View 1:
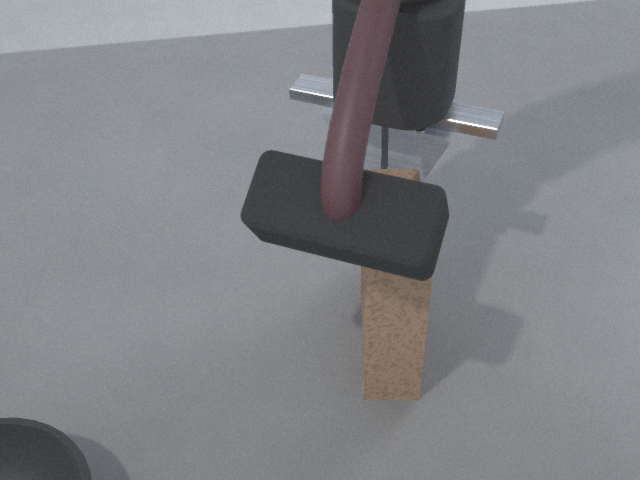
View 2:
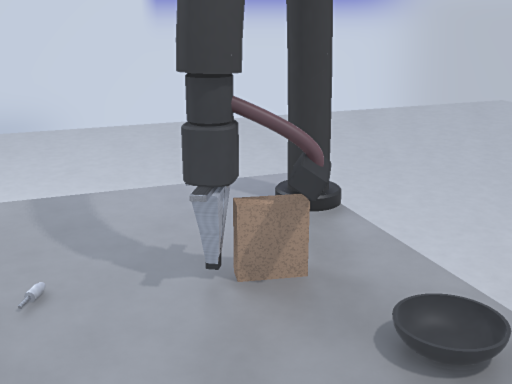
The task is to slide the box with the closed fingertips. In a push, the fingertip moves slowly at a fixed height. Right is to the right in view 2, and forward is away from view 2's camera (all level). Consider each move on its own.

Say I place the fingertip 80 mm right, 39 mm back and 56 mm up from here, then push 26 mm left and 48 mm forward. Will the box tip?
Yes.

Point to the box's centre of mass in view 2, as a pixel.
(270, 237)

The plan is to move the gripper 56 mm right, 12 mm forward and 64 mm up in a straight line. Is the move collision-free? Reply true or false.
false
